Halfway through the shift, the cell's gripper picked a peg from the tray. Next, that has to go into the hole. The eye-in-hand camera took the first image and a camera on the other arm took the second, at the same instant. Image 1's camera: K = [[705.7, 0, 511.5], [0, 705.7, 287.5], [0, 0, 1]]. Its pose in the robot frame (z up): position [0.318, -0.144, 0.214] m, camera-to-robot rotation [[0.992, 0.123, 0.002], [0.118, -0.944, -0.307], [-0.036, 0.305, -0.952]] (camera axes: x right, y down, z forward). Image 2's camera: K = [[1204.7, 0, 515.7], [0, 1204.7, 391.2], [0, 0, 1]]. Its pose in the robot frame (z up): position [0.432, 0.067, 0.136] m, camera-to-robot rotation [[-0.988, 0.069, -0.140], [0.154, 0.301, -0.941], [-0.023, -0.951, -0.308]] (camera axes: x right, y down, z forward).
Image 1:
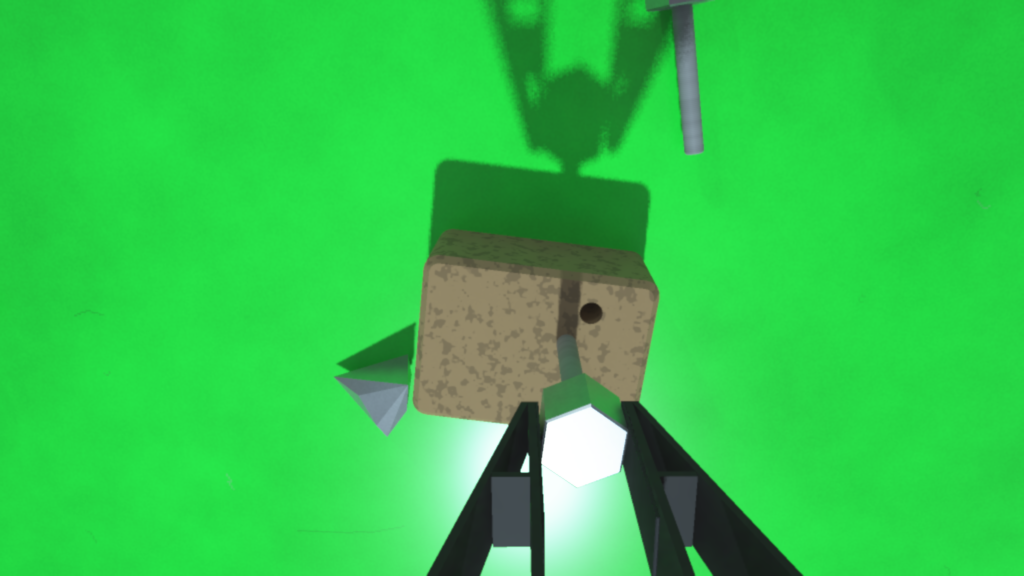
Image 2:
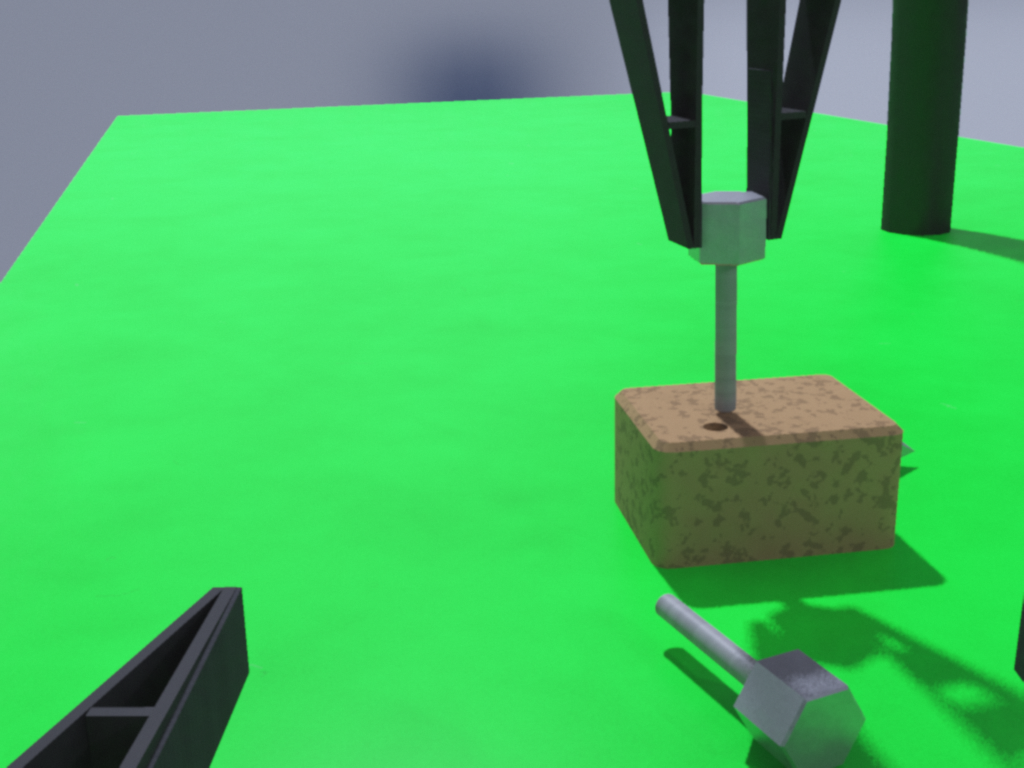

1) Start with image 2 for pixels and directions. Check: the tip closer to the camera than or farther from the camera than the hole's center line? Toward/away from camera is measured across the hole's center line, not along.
Farther
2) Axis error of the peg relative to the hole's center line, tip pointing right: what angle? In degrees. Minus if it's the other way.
1
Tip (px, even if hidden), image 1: (566, 343)
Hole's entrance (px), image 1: (591, 313)
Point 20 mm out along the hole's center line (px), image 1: (596, 341)
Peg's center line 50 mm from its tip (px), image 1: (581, 434)
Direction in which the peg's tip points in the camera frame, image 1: [0.01, -0.30, 0.95]
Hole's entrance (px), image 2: (715, 426)
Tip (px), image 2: (725, 409)
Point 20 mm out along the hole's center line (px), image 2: (717, 350)
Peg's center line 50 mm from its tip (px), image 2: (726, 217)
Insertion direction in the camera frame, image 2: [0.02, 0.95, 0.31]
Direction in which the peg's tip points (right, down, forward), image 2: [0.05, 0.95, 0.32]
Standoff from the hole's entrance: 1.1 mm
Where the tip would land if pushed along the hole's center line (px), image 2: (725, 413)
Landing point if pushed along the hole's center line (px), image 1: (566, 341)
